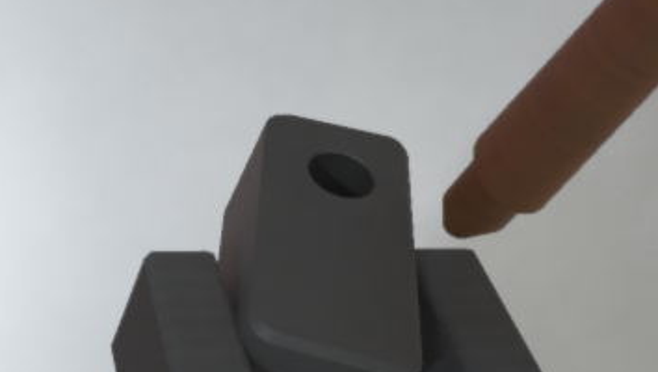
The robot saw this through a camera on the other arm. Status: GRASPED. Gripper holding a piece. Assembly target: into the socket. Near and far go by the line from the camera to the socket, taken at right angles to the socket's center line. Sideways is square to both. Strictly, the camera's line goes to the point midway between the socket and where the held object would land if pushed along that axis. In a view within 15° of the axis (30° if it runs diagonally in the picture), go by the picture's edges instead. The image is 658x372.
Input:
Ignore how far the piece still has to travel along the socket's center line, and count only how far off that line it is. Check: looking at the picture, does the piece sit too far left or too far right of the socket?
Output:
Too far right
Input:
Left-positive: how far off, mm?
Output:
-10.8 mm
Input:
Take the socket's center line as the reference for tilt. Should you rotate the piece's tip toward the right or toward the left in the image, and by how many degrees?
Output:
Toward the right, 2°
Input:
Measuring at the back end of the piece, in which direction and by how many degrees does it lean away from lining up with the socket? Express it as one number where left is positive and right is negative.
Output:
-2°
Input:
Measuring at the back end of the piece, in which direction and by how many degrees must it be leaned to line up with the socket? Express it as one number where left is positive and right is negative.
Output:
+2°
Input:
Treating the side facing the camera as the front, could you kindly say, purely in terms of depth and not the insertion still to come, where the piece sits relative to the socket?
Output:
In front of it
